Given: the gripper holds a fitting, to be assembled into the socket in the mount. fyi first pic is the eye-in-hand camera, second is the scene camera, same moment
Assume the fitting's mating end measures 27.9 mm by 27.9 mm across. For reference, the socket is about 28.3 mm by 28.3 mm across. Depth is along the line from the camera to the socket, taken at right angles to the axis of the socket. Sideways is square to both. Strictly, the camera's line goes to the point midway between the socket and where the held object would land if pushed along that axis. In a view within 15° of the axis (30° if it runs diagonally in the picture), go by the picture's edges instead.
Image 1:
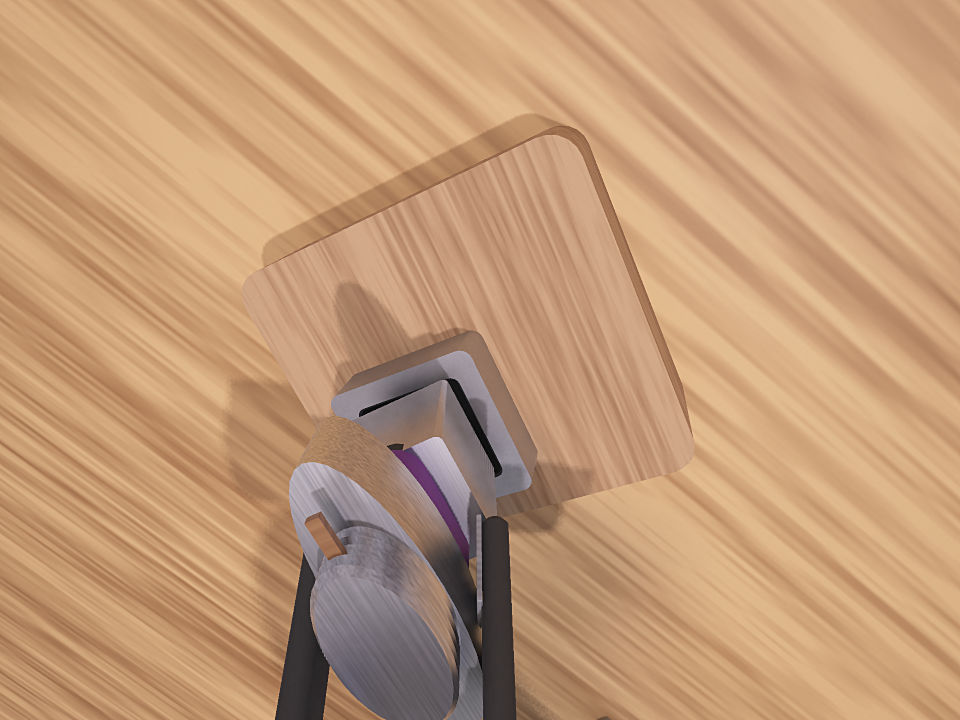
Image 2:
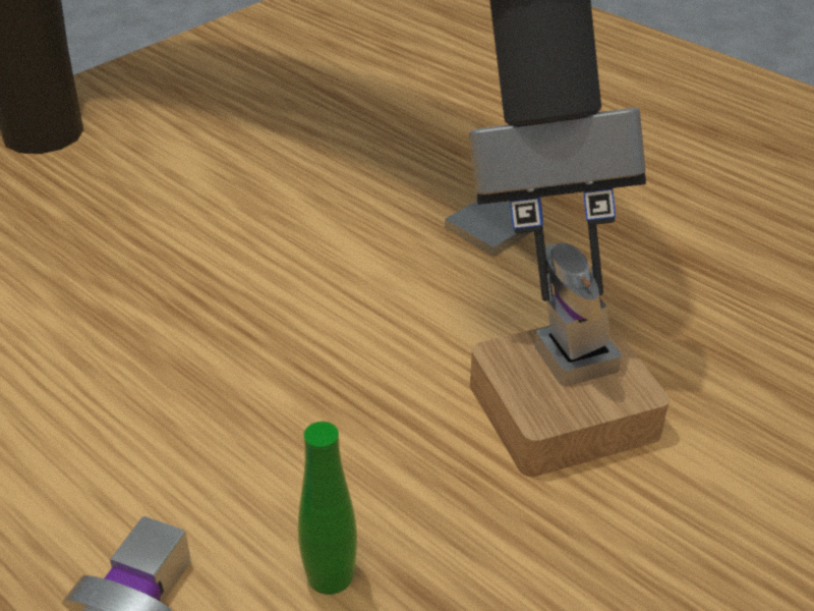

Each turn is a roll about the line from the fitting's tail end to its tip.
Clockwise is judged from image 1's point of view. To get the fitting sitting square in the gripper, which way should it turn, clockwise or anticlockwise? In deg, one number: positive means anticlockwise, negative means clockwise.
-26

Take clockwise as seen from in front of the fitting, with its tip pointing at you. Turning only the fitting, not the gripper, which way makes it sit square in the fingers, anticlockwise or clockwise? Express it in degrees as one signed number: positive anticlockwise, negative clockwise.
26

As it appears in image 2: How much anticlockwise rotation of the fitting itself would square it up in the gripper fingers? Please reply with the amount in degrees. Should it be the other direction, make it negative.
-26

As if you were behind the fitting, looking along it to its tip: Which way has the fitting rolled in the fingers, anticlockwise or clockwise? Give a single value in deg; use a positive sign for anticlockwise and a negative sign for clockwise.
26
